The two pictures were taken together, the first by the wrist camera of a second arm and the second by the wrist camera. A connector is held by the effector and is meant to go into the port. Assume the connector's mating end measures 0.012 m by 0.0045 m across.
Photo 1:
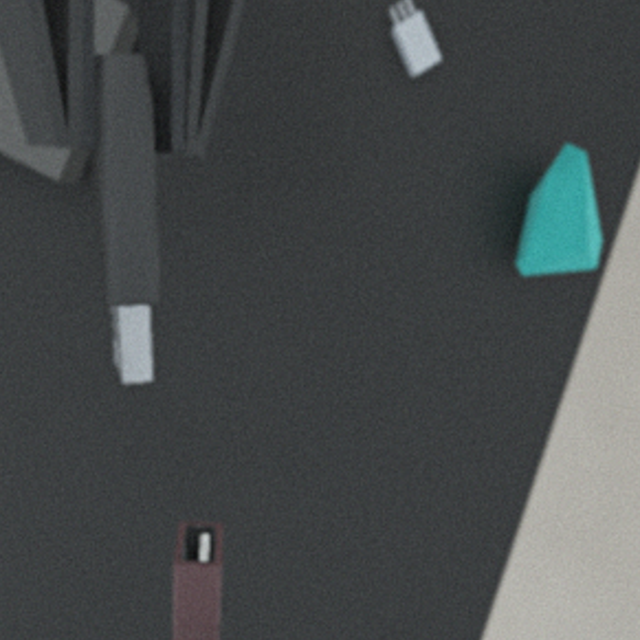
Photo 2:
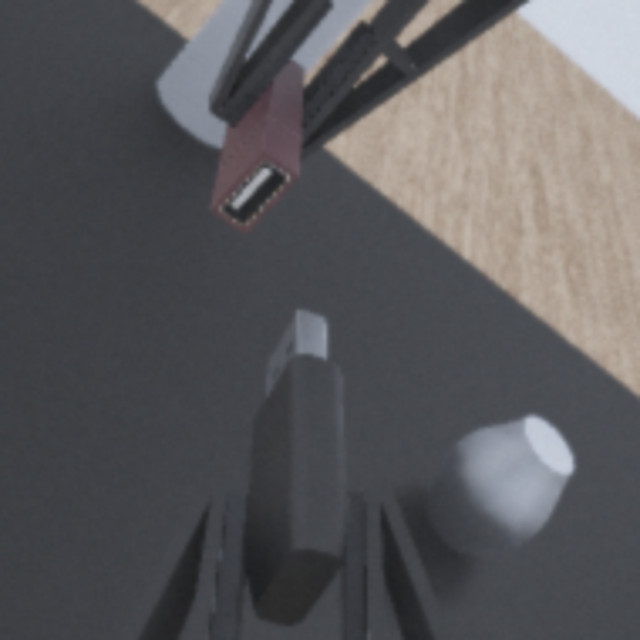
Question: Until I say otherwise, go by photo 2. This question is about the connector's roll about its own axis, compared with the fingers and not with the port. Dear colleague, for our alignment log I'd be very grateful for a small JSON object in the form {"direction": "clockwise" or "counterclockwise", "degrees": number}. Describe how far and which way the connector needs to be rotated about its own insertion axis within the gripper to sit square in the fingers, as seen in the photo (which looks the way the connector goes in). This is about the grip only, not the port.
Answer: {"direction": "counterclockwise", "degrees": 24}
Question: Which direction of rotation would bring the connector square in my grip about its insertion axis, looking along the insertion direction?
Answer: Counterclockwise
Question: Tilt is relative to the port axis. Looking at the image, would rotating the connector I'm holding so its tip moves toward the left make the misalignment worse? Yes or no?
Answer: Yes
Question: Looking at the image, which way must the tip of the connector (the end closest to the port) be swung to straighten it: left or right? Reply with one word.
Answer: right
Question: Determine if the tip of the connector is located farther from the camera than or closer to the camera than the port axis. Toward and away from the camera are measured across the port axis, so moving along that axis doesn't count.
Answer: farther
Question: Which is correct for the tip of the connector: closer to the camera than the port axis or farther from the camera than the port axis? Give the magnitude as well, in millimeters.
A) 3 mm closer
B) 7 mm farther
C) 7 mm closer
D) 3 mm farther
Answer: B
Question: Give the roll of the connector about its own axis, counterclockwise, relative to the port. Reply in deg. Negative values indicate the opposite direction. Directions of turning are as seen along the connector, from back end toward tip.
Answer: 14
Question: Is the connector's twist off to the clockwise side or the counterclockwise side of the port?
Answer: counterclockwise
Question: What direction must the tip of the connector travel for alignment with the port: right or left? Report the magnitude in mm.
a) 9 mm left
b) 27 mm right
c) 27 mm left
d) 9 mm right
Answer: a
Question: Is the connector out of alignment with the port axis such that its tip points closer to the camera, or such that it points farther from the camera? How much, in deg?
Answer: 1 degree closer
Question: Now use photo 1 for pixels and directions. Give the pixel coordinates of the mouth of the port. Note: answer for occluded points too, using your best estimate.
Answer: (199, 542)
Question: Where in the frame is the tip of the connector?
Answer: (133, 373)
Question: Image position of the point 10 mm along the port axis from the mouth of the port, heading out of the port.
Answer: (200, 490)
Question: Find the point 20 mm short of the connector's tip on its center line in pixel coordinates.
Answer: (126, 244)
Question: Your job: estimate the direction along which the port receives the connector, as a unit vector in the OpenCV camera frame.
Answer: [-0.03, 0.93, 0.36]
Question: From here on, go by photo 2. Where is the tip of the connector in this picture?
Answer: (296, 341)
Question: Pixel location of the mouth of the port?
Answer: (254, 193)
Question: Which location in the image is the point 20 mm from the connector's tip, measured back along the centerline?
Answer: (296, 436)
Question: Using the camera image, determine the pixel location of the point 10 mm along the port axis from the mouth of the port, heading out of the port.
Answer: (250, 225)
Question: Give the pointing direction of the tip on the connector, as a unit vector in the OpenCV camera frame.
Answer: [-0.06, -0.52, 0.85]
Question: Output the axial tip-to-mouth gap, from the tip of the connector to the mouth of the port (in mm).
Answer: 30
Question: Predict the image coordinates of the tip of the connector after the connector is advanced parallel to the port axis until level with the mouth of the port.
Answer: (301, 234)
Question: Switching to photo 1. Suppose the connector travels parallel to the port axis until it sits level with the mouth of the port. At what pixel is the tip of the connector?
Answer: (135, 536)
